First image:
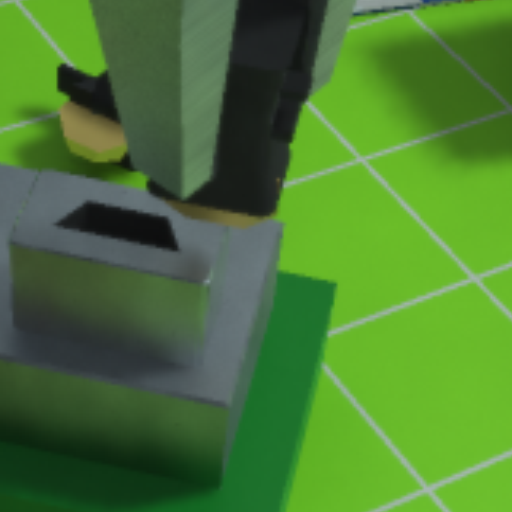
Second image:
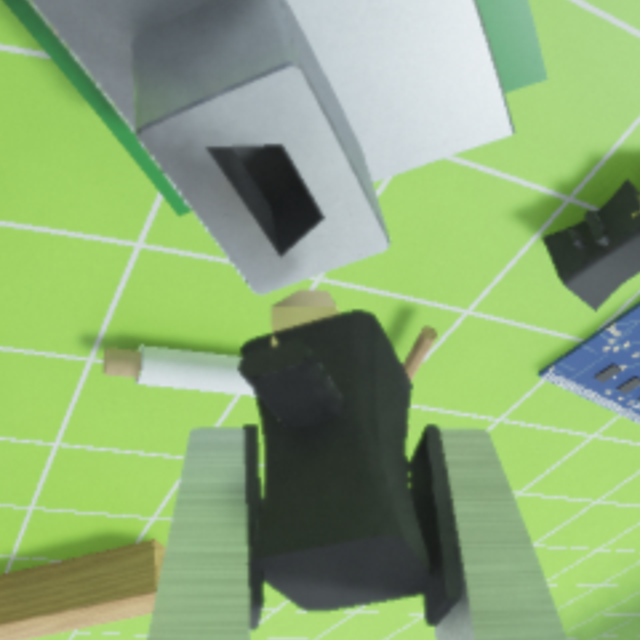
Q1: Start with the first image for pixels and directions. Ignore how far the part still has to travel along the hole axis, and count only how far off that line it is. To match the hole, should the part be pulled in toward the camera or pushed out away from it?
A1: Pushed out
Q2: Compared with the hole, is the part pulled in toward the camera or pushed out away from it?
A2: Pulled in
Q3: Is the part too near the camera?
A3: Yes
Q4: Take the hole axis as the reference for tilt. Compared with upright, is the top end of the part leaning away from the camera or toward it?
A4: toward
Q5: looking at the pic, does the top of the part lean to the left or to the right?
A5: left
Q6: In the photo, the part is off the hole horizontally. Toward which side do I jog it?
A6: The left side
